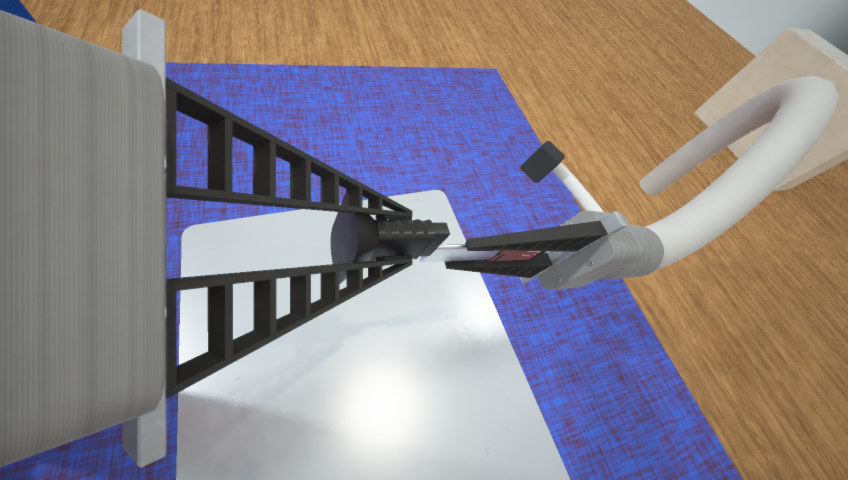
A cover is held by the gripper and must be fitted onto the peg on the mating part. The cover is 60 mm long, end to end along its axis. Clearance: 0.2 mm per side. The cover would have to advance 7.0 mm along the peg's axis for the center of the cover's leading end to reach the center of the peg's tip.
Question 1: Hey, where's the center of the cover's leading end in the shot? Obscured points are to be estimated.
(437, 240)

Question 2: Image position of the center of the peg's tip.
(425, 253)

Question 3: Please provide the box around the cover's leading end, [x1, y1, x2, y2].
[426, 222, 450, 256]

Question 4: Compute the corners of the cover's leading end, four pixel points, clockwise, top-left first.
(446, 222), (450, 234), (429, 256), (426, 245)

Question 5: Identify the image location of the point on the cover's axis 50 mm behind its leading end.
(359, 240)

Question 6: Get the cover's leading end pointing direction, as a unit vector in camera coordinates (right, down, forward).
[0.88, 0.00, 0.47]

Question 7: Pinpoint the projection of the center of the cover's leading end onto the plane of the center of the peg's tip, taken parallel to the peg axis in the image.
(447, 240)

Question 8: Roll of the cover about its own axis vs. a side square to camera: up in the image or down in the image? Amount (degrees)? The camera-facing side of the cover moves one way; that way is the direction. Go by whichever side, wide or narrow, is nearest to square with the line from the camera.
up, 29.7 degrees

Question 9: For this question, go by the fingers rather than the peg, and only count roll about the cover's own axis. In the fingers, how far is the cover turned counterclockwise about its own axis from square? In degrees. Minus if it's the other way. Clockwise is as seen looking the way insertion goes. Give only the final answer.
30.2

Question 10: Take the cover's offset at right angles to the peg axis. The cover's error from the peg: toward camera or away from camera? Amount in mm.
Toward camera, 27.4 mm.

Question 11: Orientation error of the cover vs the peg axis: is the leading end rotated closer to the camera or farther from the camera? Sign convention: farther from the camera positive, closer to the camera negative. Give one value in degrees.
0.0

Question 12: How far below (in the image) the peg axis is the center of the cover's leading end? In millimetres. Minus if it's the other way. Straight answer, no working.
-8.9

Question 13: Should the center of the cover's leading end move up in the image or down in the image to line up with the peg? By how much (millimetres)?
down, 8.9 mm

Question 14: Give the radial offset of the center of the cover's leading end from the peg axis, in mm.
28.8 mm
